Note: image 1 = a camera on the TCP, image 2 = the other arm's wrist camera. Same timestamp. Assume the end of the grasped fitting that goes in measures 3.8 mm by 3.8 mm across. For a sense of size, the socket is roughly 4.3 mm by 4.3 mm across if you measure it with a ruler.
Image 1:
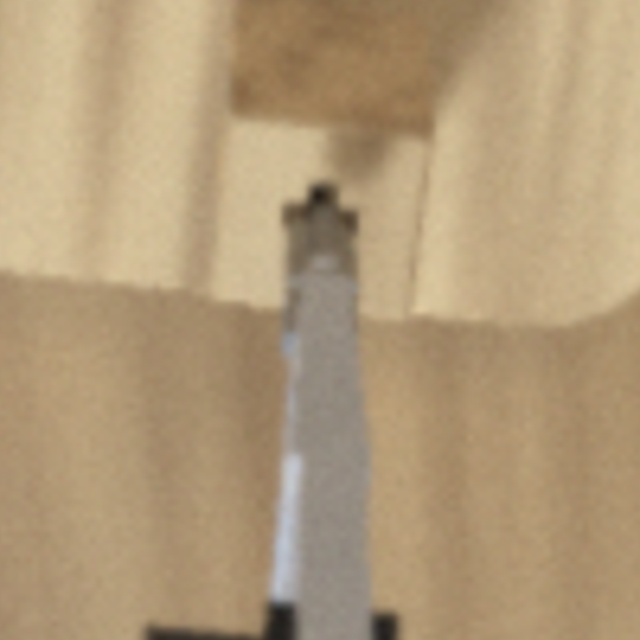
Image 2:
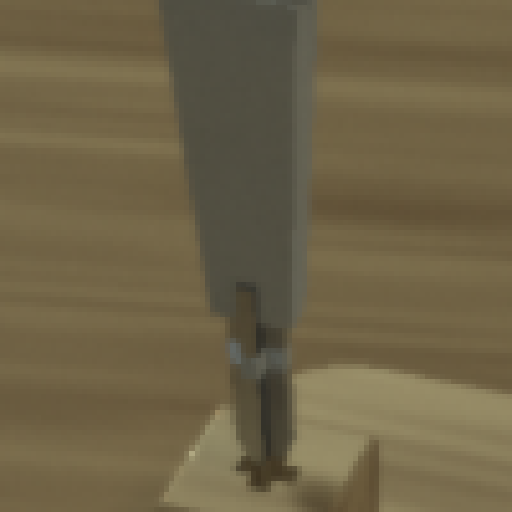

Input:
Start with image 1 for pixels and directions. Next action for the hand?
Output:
It's lined up and straight, so guide it straight in.
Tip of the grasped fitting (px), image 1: (320, 230)
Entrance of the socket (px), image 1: (320, 218)
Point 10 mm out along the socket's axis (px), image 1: (320, 297)
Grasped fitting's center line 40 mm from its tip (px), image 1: (320, 606)
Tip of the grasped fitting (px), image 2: (266, 450)
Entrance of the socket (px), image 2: (267, 469)
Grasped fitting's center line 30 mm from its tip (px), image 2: (241, 52)
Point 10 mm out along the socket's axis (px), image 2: (260, 348)
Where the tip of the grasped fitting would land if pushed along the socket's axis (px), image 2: (267, 469)
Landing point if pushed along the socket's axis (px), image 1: (320, 218)
